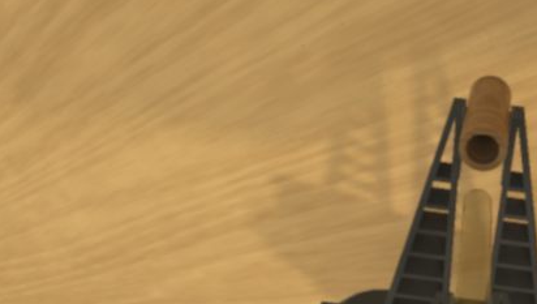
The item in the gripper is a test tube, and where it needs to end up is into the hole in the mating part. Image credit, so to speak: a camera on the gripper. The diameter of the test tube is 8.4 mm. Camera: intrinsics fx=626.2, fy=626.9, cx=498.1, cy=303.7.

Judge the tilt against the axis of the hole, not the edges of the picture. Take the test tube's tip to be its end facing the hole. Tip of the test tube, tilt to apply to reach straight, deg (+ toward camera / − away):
-2°
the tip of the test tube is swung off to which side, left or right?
left
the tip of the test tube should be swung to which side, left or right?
right
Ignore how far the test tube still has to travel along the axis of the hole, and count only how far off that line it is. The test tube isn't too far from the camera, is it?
Yes, it is.
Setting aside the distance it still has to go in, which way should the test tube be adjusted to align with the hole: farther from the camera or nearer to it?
Nearer
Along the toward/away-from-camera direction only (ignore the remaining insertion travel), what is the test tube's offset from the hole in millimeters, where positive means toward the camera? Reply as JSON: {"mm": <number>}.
{"mm": -9.7}
